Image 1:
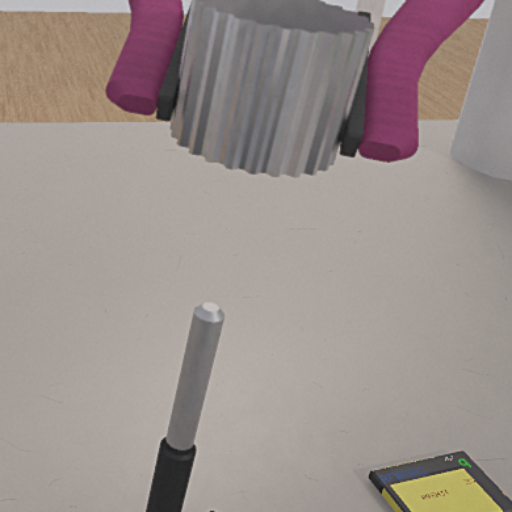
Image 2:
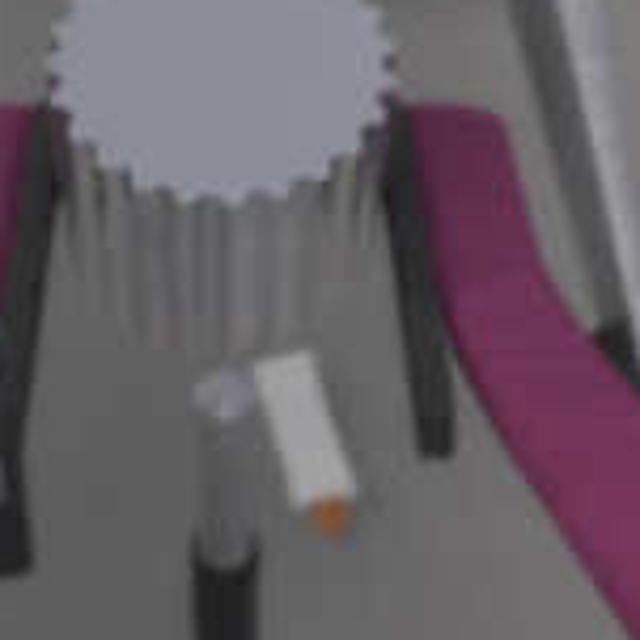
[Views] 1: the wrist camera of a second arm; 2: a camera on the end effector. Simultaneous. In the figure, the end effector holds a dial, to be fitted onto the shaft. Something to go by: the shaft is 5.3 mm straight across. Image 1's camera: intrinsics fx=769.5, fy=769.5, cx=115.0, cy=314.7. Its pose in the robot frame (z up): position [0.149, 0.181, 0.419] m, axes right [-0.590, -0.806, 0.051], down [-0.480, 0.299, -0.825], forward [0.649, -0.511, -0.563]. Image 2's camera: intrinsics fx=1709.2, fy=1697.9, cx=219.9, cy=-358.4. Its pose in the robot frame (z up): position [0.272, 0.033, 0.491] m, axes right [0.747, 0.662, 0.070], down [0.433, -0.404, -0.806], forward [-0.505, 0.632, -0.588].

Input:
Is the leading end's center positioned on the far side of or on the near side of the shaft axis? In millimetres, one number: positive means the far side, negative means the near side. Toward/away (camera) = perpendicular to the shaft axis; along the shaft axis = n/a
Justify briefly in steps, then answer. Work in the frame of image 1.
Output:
Image 1: leading end at [251, 142], shaft at [210, 306]
Image 2: leading end at [221, 212], shaft at [225, 384]
Let g be the gap along the axis, d the offset away from image 1's camera, and s the offset to the right in image 1
s ≈ 0.4 mm
In image 1 it looks 25.2 mm out along the axis: 0.85 g + 0.52 d = 25.2
In image 2 it looks 12.3 mm out along the axis: 0.48 g - 0.88 d + 0.01 s = 12.3
Solving: g = 28.6 mm, d = 1.6 mm
Final answer: 1.6
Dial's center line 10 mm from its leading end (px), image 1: [267, 75]
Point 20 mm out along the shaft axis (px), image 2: [226, 256]
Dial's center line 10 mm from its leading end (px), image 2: [221, 133]
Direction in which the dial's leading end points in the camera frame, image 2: [0.00, 0.79, 0.61]
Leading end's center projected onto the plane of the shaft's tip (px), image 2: [221, 401]
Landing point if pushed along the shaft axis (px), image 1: [214, 302]
